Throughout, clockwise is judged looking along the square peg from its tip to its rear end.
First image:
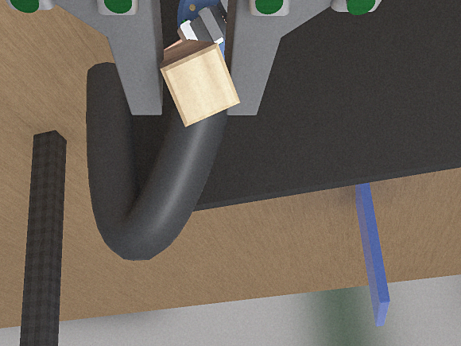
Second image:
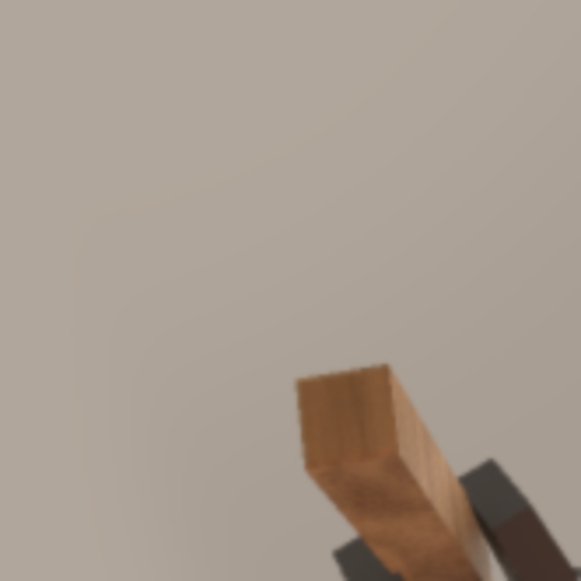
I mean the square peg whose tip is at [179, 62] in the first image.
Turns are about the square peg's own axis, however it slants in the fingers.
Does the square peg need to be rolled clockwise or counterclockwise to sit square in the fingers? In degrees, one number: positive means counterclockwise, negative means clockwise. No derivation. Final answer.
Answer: +23
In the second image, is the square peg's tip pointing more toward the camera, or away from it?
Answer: toward
